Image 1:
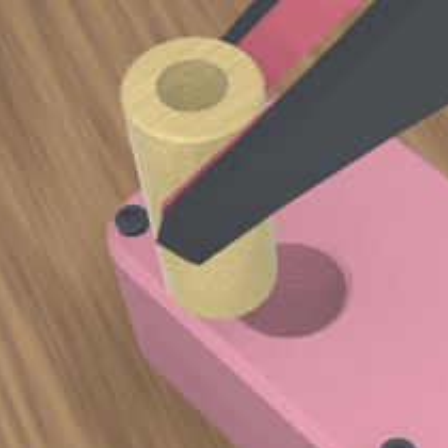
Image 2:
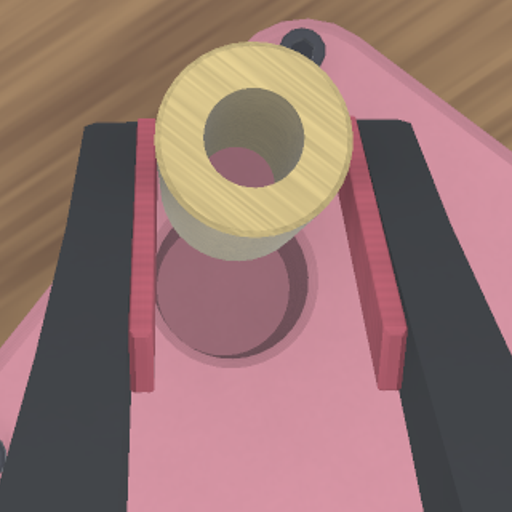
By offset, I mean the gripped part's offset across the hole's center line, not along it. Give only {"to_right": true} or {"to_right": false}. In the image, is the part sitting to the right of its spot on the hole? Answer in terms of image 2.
{"to_right": true}
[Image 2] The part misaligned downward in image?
No
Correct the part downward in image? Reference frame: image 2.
Yes
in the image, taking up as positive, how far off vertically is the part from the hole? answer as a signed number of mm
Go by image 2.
+9 mm
